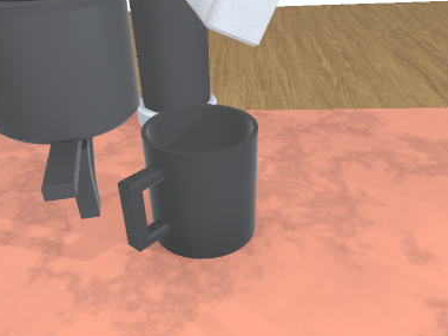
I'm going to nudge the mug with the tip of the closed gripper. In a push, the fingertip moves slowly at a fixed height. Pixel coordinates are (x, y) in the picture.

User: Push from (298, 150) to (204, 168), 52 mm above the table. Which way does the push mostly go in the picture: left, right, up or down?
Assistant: left

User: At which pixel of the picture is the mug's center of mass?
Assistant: (196, 190)

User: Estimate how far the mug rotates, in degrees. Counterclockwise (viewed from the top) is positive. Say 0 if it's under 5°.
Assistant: 0
